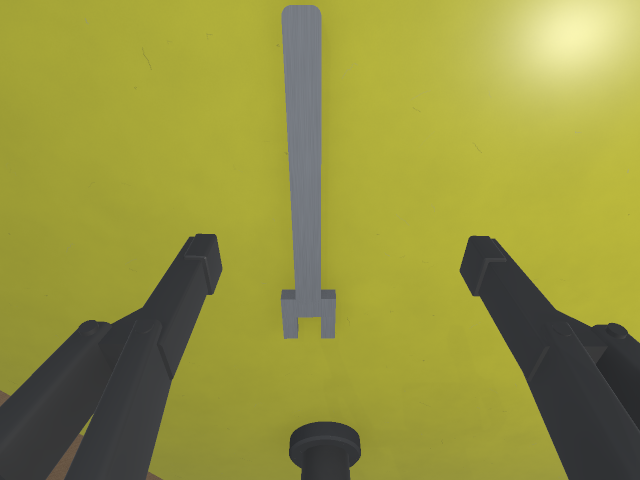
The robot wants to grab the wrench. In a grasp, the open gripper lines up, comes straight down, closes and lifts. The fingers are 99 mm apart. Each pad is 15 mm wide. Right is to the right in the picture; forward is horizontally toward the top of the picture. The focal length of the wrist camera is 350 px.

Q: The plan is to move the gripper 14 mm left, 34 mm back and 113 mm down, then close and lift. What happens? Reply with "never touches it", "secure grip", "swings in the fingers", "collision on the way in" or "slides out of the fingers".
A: secure grip

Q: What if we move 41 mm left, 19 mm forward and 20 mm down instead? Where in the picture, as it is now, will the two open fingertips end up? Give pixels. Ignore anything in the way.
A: (128, 189) and (361, 191)

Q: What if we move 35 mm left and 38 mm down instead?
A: (168, 207) and (367, 209)

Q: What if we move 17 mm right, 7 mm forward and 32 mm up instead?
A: (244, 290) and (554, 292)

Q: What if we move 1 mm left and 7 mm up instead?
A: (214, 262) and (467, 263)
